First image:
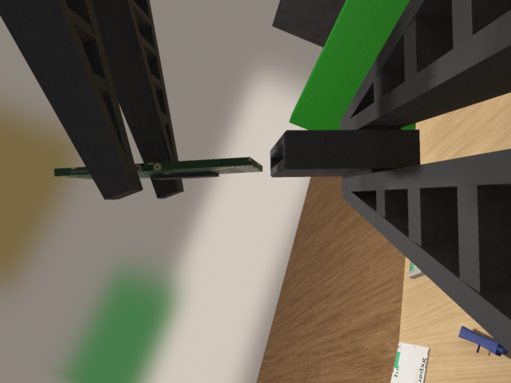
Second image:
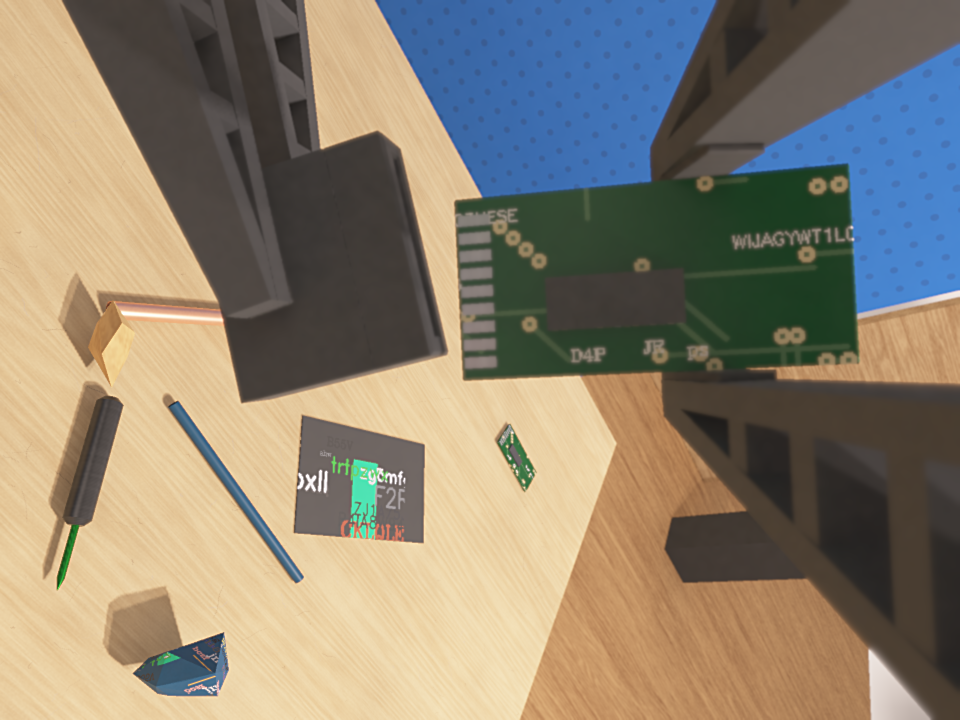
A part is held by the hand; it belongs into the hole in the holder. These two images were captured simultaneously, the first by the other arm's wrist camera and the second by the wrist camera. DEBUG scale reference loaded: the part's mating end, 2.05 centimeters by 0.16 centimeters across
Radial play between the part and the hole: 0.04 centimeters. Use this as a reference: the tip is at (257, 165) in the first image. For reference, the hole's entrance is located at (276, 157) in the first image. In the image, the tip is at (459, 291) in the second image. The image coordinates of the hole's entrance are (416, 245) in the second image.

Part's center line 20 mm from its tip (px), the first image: (170, 170)
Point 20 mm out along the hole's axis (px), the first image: (177, 158)
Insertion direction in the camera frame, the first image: [1.00, -0.01, 0.07]
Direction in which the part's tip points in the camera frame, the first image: [0.99, -0.05, -0.12]
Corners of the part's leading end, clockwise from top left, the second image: (453, 200), (456, 203), (465, 380), (462, 381)
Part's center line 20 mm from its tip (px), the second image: (638, 278)
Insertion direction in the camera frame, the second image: [-0.95, 0.24, 0.21]
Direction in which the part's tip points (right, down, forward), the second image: [-0.98, 0.05, 0.19]
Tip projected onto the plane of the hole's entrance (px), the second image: (431, 298)
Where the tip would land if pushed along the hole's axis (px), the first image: (273, 165)

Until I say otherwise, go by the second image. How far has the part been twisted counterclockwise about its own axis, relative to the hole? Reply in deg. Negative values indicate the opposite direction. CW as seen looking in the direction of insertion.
0

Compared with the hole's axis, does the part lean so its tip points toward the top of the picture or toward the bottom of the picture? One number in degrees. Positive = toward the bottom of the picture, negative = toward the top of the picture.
-11

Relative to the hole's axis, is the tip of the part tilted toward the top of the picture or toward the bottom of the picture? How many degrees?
11° up

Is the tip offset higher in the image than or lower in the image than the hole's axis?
Lower

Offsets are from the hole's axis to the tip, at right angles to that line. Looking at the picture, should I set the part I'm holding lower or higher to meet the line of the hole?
higher
